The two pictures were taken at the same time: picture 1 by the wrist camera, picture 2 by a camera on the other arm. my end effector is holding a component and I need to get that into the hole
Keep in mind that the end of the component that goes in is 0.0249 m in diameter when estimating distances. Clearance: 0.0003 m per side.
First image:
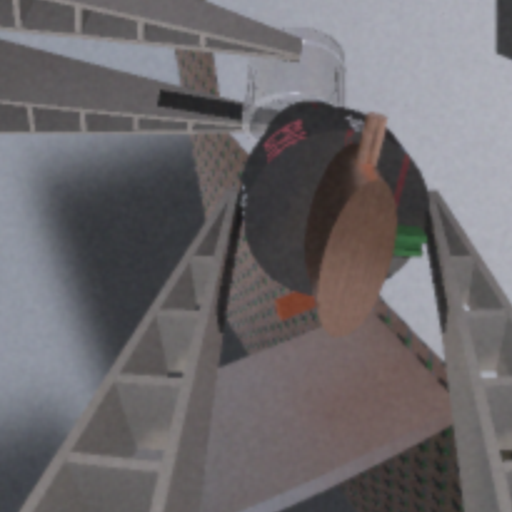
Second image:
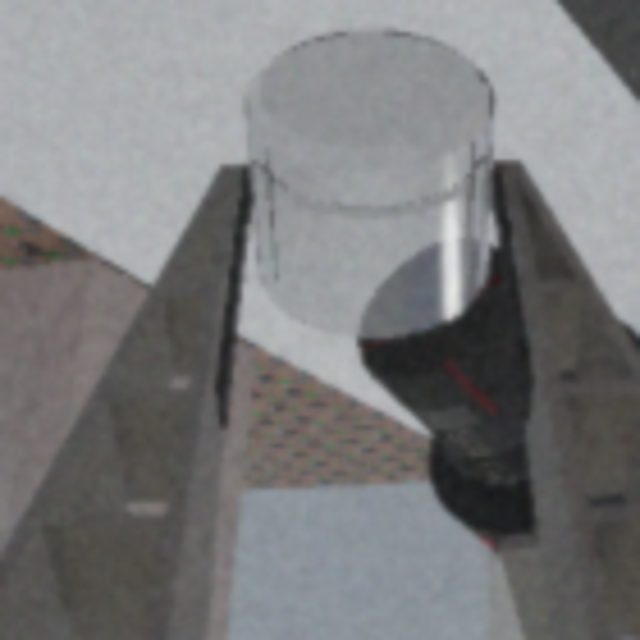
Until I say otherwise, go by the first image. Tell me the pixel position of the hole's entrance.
[294, 127]
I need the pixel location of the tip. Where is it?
[308, 143]
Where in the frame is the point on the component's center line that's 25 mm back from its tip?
[323, 180]
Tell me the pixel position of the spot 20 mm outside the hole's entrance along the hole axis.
[291, 186]
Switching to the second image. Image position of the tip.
[428, 306]
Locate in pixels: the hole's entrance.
[372, 261]
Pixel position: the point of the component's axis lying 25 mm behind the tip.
[522, 401]
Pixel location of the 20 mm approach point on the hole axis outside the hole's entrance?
[374, 370]
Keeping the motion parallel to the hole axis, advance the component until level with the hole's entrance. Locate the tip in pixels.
[429, 246]
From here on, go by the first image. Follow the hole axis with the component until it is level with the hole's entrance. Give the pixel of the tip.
[309, 112]
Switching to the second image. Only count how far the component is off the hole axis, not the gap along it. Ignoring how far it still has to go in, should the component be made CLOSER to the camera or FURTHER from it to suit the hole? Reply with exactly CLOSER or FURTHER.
CLOSER
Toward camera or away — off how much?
3 mm away from the camera.
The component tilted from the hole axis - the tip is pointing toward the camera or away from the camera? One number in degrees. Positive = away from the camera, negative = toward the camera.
-3
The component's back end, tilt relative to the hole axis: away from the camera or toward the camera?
away
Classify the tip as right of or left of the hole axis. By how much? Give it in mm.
7 mm right
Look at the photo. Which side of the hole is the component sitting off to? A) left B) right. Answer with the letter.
B
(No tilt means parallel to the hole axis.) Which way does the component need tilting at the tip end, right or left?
Right
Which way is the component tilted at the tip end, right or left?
Left
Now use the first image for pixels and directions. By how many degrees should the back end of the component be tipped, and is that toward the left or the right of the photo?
8°, toward the left.
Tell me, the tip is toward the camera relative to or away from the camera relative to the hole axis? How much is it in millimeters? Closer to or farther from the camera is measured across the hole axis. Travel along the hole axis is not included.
7 mm toward
